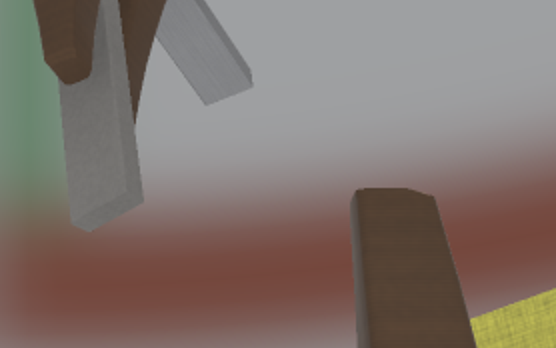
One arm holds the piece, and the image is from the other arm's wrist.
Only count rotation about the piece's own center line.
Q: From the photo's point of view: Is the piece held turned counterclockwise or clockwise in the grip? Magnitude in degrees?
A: Counterclockwise, 14°

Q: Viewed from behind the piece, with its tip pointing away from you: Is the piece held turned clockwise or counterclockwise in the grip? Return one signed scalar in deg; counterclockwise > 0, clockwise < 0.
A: -14
